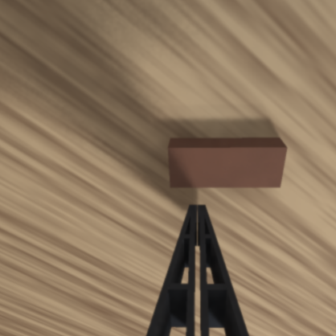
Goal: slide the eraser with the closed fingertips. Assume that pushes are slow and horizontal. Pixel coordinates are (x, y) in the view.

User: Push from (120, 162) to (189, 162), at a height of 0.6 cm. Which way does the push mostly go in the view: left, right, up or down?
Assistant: right

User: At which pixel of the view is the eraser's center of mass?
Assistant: (224, 162)

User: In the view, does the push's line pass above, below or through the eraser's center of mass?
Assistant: Through it

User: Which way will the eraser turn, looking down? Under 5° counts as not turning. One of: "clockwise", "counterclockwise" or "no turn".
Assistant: no turn
